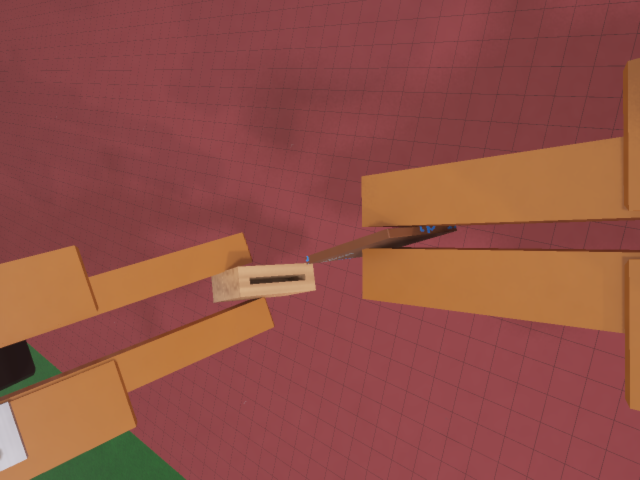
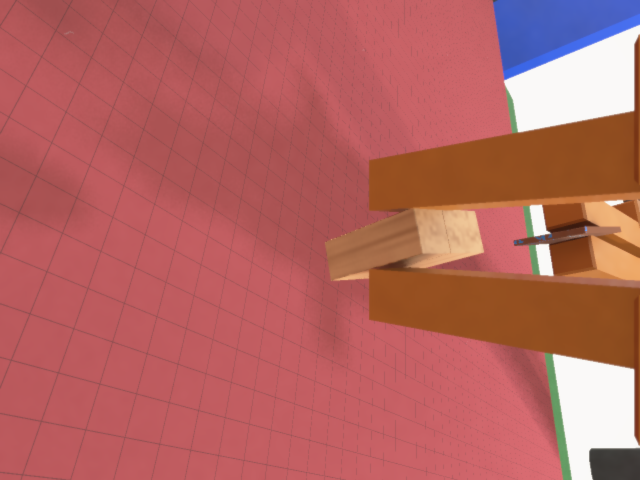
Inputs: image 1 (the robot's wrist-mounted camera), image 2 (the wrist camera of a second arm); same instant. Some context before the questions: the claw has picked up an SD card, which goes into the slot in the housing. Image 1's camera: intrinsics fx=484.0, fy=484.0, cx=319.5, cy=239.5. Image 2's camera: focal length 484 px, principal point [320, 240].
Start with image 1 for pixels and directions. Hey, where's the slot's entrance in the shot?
[278, 278]
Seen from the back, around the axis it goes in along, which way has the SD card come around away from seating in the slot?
Counterclockwise
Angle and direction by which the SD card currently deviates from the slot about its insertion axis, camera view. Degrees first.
3.9° counterclockwise
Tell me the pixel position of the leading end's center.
[339, 256]
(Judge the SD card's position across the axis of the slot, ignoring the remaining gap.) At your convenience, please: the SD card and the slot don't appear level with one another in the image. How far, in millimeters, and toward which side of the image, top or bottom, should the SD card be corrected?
Toward the bottom, 2 mm
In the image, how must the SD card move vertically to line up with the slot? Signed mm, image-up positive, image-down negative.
-2 mm
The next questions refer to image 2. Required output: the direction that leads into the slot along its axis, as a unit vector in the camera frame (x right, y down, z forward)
[-0.78, 0.00, -0.63]
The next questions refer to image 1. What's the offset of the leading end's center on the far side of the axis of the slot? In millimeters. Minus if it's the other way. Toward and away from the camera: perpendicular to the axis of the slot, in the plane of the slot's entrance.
-9
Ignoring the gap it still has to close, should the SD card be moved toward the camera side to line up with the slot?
No
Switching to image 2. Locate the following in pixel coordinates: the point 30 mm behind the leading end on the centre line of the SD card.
[583, 235]
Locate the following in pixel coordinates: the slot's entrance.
[429, 246]
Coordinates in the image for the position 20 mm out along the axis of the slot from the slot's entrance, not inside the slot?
[470, 246]
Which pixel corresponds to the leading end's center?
[547, 237]
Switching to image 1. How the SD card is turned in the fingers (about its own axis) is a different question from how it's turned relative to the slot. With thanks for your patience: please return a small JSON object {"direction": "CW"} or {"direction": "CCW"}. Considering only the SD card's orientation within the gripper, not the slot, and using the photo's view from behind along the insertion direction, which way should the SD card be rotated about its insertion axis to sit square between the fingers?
{"direction": "CW"}
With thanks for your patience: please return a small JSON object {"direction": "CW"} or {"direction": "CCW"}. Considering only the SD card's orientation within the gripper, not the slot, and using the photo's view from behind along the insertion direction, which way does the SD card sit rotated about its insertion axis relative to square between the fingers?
{"direction": "CCW"}
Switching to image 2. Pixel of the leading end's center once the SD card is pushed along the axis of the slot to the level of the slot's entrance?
[456, 235]
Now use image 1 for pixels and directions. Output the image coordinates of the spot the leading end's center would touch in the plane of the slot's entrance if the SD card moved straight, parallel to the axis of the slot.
[256, 278]
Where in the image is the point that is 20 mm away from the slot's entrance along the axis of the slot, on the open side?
[308, 271]
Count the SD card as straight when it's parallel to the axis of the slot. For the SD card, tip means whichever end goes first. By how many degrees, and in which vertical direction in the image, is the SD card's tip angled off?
1.7° down
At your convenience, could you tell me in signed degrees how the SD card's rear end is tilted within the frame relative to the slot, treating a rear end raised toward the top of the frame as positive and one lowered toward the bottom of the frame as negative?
+1.7°
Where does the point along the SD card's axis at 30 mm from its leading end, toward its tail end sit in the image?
[418, 231]
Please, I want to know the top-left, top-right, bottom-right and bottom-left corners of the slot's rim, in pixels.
[249, 277], [305, 273], [305, 280], [250, 284]
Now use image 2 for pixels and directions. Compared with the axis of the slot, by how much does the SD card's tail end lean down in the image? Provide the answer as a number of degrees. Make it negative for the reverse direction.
-1.5
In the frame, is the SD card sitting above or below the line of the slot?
Above
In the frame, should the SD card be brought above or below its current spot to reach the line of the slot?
Below
